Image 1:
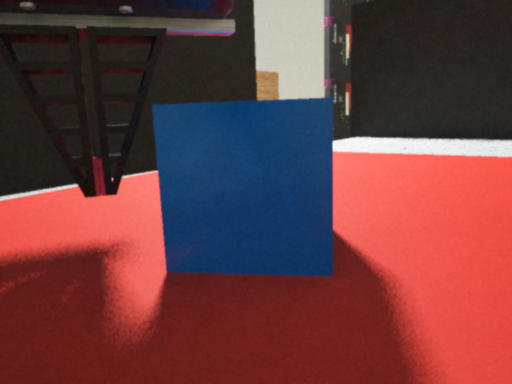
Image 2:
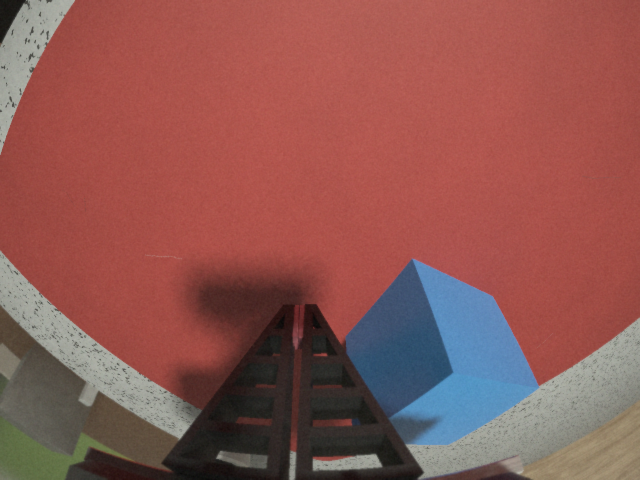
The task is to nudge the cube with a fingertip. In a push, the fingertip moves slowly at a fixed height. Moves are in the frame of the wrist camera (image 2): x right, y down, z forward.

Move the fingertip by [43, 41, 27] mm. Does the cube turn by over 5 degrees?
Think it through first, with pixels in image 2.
The push goes from [300, 310] to [387, 372].
In image 2, it goes mostly right.
The center of mass is at [435, 363]. Projected to the push's height, it's at [431, 351].
The push's line passes below the center of mass.
Pushing right, below the center of mass, turns it counterclockwise.
Answer: Yes.
